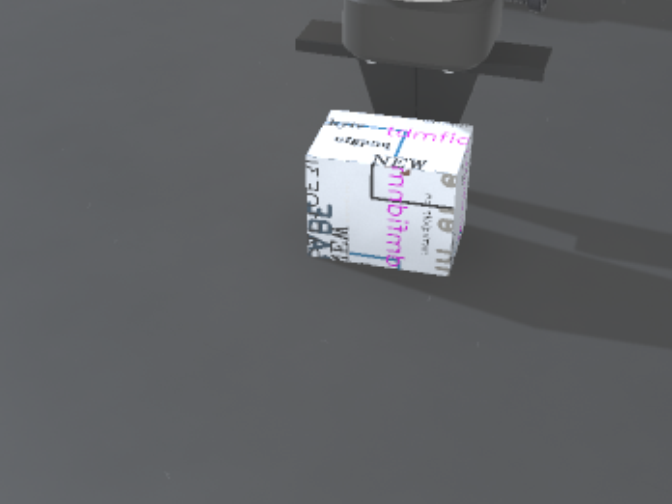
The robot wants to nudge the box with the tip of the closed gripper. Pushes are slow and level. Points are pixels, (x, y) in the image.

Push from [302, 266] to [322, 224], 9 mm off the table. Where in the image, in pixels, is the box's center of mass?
[389, 191]

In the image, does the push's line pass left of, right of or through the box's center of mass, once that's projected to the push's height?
Left of it

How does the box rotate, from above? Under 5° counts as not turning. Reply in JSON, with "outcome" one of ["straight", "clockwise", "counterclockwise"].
{"outcome": "clockwise"}
